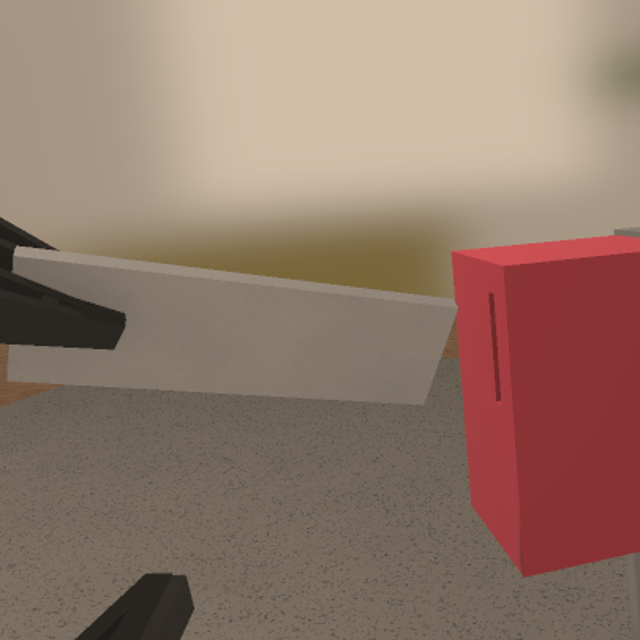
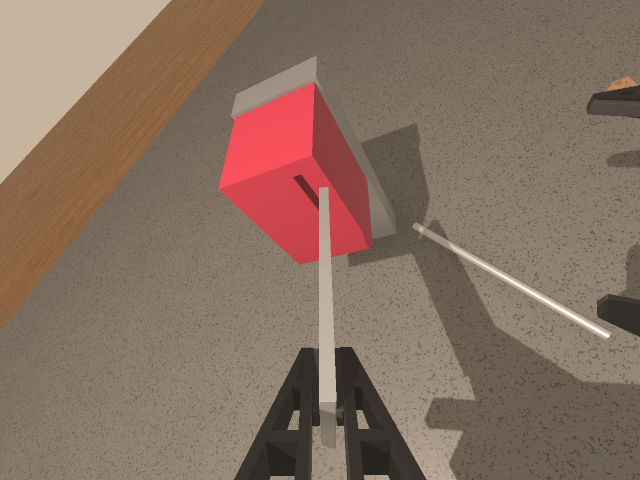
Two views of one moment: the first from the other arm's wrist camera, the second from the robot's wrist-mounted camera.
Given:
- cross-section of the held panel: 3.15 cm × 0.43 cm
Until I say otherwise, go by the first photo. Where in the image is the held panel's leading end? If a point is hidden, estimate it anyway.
(439, 353)
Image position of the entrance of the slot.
(495, 348)
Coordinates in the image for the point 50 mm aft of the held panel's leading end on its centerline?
(245, 336)
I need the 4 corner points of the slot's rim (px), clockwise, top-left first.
(488, 292), (493, 294), (501, 405), (496, 401)
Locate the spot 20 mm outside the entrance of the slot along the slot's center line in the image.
(426, 358)
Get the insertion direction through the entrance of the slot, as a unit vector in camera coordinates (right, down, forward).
[0.95, -0.12, 0.29]
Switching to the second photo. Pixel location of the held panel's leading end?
(324, 214)
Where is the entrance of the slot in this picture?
(311, 194)
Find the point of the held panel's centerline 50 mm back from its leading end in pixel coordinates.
(325, 292)
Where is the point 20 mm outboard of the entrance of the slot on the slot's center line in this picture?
(310, 225)
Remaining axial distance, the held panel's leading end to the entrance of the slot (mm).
18.2 mm
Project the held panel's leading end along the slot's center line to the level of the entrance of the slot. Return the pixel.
(324, 186)
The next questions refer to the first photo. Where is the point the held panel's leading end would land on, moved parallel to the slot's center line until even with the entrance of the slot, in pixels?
(504, 344)
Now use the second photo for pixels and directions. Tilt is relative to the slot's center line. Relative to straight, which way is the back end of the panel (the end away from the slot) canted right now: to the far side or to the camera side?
Camera side
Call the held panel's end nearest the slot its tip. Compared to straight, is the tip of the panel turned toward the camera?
No
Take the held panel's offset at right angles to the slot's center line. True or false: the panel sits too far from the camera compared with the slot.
False
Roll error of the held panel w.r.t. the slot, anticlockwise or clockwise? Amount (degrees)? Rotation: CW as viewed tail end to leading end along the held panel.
clockwise, 24°
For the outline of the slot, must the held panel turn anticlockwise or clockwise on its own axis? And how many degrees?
anticlockwise, 24°
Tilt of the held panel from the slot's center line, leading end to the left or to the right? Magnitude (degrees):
0°
